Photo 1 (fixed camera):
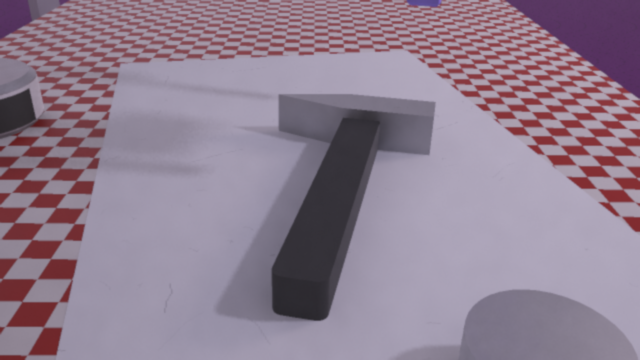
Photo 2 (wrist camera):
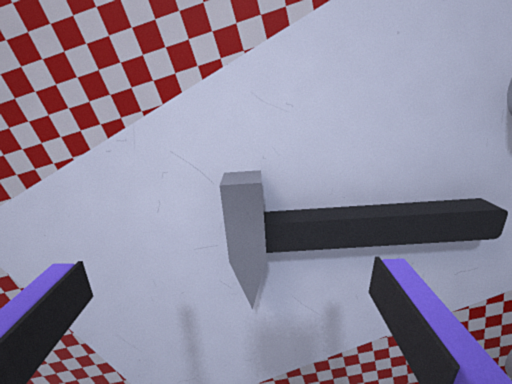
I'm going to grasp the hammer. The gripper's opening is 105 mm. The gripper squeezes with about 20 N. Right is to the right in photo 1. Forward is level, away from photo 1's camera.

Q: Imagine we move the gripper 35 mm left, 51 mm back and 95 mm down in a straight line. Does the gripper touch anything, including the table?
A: Yes.
